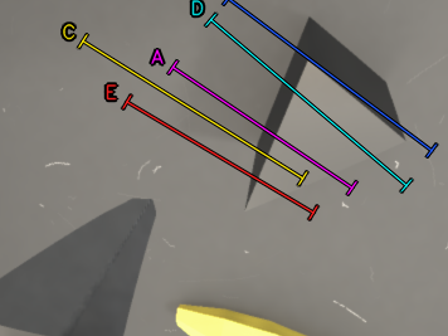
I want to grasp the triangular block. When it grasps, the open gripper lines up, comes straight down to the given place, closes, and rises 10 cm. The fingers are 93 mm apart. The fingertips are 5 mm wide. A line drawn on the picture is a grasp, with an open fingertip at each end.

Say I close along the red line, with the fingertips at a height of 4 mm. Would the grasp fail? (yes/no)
yes
